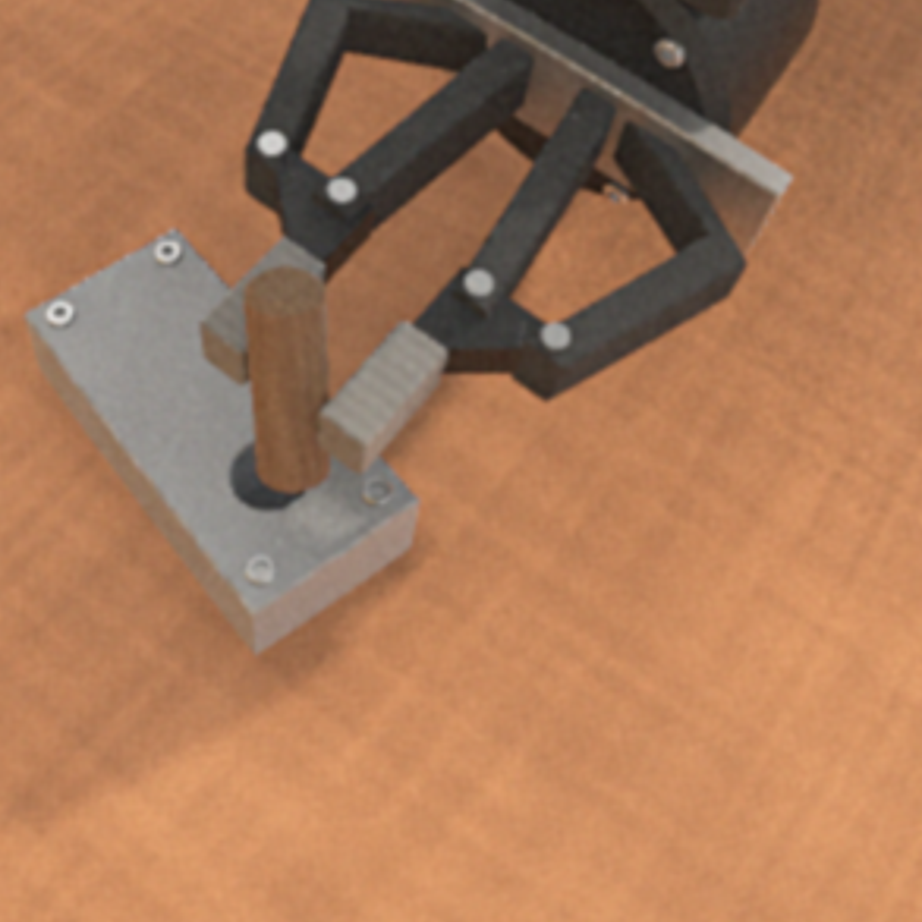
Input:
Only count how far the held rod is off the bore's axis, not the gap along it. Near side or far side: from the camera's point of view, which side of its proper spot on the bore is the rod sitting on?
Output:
Near side
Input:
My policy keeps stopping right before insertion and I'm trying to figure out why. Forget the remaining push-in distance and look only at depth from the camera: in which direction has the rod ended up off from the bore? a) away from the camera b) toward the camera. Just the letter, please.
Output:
b
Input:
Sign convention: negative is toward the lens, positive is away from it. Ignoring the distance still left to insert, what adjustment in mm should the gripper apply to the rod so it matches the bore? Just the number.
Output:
3.9
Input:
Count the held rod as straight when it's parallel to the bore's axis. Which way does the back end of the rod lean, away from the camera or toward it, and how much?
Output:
Away from the camera, 19 degrees.
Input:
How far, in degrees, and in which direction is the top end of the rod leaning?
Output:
2° to the left
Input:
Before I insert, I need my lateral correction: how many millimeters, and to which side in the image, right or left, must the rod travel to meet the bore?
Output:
4.2 mm, left
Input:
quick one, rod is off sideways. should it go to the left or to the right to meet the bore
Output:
to the left
